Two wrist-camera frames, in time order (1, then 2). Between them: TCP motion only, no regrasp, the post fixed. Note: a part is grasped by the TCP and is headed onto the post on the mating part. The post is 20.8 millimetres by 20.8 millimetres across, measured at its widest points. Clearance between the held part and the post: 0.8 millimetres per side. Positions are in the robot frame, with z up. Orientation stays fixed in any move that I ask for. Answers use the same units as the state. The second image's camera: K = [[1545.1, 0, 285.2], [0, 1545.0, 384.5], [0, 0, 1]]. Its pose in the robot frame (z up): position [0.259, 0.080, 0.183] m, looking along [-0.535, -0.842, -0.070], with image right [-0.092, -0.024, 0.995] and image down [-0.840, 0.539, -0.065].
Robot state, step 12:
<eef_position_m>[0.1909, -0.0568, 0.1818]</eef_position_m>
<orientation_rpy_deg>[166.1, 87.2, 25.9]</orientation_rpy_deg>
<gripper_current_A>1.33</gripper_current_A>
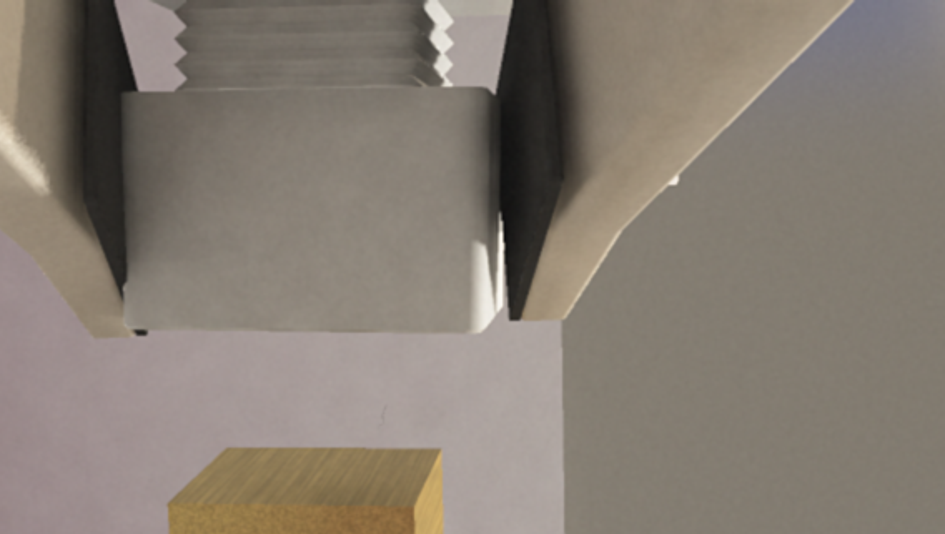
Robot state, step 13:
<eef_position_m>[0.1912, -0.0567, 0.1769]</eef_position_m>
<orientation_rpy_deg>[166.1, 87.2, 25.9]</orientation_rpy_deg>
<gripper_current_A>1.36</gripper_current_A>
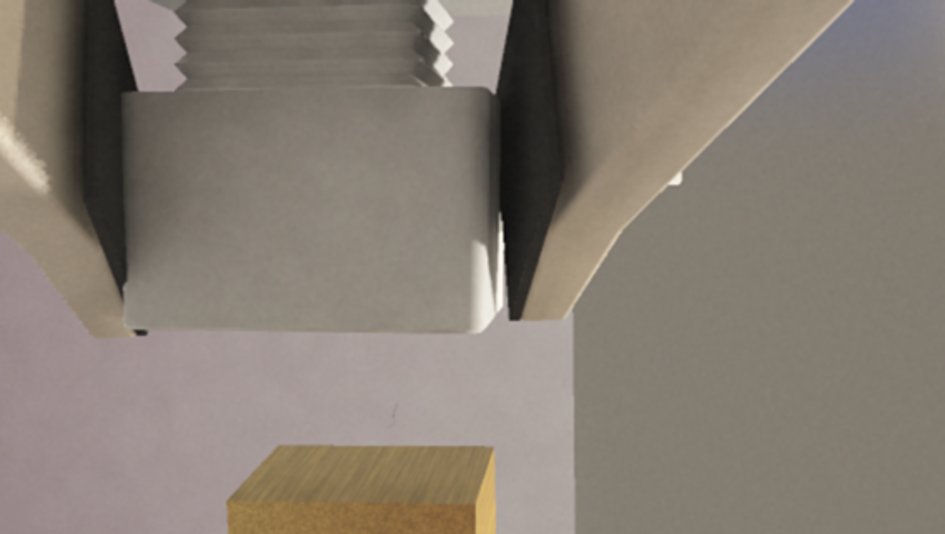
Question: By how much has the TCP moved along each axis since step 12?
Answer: [0.0003, 0.0001, -0.0049]

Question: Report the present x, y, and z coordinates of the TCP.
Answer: [0.1912, -0.0567, 0.1769]
